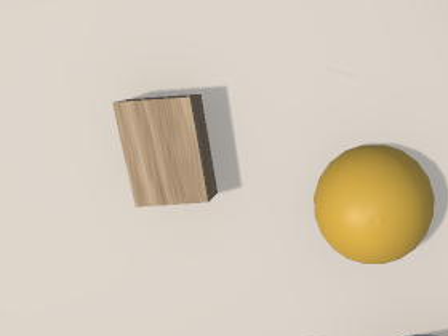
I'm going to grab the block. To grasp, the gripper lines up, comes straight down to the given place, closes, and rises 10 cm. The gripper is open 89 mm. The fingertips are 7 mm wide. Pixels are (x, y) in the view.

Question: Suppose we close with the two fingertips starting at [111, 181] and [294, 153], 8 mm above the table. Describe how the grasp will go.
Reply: It's held firmly, and lifts cleanly.
